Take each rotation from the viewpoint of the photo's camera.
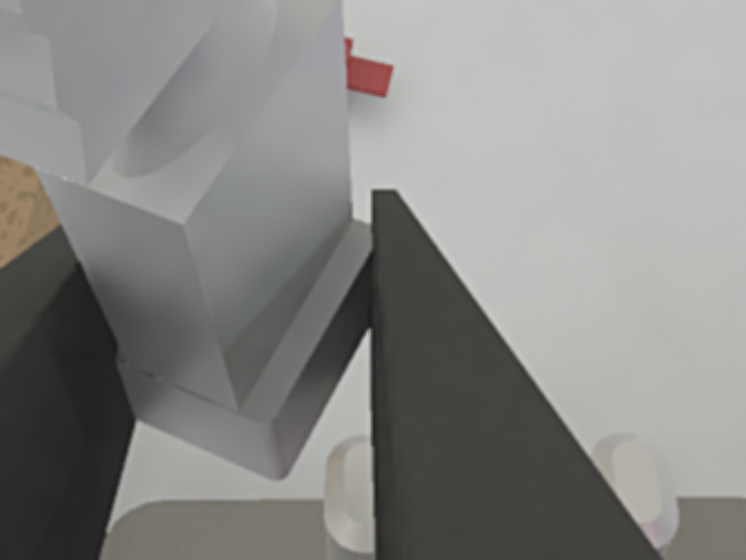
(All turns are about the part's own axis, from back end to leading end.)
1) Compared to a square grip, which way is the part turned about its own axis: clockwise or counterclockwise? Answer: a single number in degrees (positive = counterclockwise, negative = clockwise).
-26
